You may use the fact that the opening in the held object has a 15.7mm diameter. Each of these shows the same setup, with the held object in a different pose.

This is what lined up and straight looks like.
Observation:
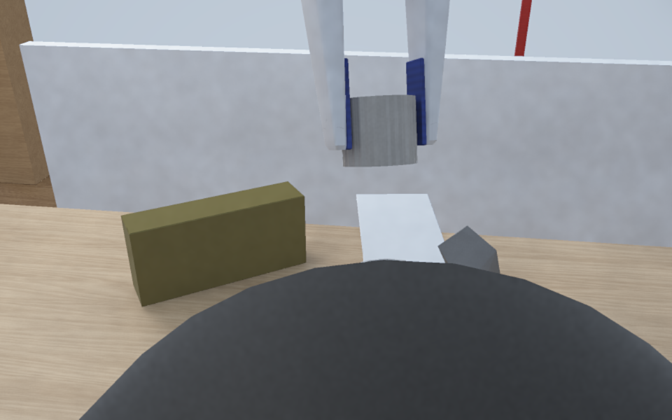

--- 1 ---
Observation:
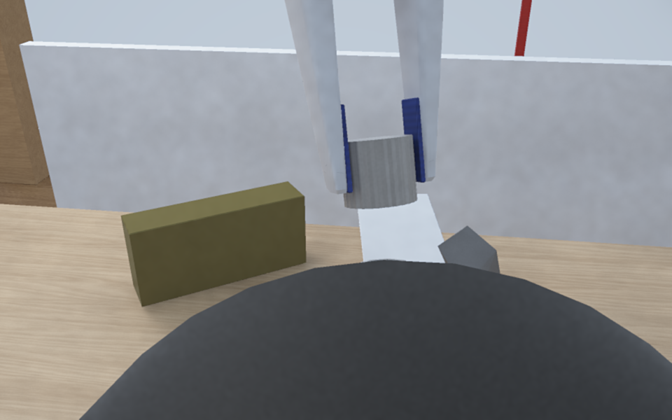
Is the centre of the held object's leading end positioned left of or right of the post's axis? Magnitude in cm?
left, 0.02 cm
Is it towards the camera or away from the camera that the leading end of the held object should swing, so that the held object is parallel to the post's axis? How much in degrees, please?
towards, 1.7 degrees
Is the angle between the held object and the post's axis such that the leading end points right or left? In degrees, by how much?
right, 2.8 degrees
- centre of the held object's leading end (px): (380, 202)
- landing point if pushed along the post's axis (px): (383, 262)

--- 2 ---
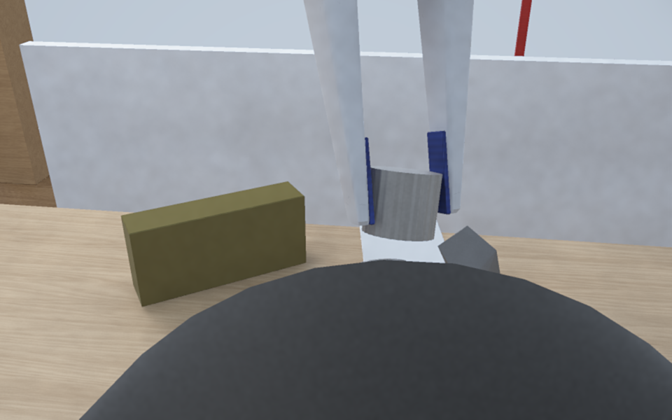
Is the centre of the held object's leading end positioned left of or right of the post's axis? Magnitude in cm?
right, 0.40 cm
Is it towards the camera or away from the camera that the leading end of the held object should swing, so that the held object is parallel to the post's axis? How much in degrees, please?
towards, 0.3 degrees
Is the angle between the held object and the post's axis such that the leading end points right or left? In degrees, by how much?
left, 8.6 degrees
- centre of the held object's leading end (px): (397, 233)
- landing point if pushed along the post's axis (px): (398, 261)

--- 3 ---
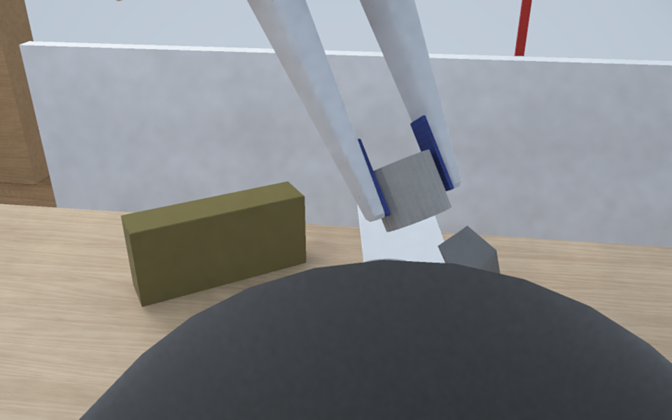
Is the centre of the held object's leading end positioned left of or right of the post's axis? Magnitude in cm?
right, 1.00 cm
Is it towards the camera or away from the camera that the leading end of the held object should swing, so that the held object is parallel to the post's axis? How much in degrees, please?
away, 5.0 degrees
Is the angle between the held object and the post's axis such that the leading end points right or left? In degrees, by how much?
right, 19.5 degrees
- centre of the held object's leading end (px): (418, 219)
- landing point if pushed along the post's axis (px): (420, 254)

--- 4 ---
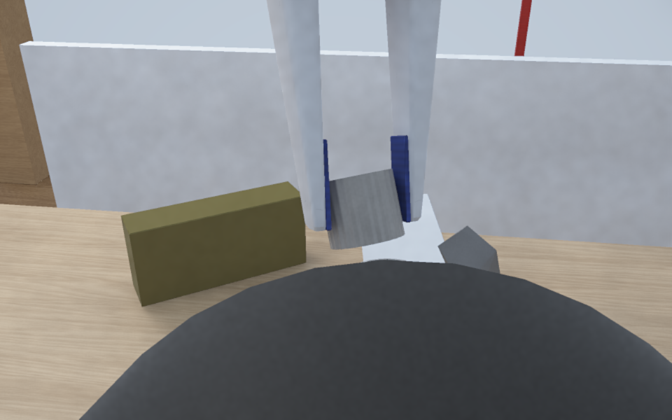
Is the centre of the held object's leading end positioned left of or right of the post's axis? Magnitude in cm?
left, 0.40 cm
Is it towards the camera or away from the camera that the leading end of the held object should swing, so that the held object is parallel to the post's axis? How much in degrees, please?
away, 3.9 degrees
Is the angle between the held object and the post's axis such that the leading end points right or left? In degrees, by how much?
right, 8.8 degrees
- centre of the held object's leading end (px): (367, 241)
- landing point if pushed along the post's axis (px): (368, 268)

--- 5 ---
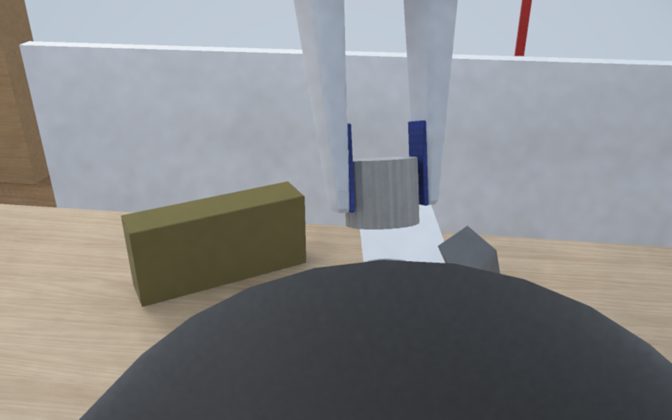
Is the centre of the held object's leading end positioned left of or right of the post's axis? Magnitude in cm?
0.00 cm
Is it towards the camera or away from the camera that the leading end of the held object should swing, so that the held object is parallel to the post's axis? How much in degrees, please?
0.0 degrees
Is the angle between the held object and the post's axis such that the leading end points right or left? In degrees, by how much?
0.0 degrees
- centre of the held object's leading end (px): (382, 223)
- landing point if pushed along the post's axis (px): (384, 263)

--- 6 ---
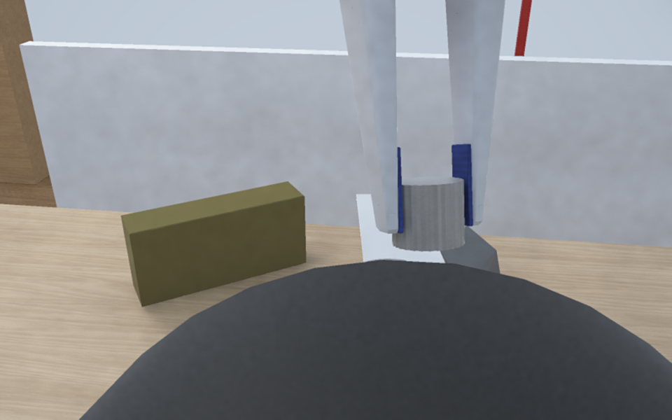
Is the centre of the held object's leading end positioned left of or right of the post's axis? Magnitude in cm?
right, 1.21 cm
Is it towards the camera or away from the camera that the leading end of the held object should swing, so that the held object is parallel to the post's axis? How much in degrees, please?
towards, 2.0 degrees
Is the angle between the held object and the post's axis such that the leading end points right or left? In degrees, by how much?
left, 0.2 degrees
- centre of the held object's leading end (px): (428, 243)
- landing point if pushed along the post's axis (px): (428, 258)

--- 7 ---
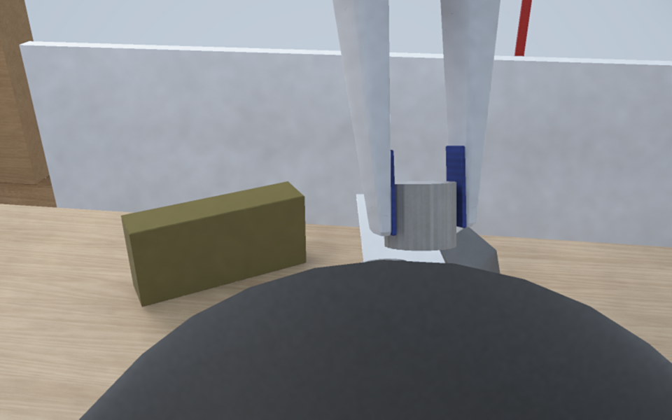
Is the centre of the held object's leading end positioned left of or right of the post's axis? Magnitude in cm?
right, 1.00 cm
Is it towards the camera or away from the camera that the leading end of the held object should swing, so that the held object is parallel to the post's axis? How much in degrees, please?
away, 2.3 degrees
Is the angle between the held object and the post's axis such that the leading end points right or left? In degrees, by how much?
left, 1.5 degrees
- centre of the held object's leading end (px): (420, 245)
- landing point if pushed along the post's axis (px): (420, 259)
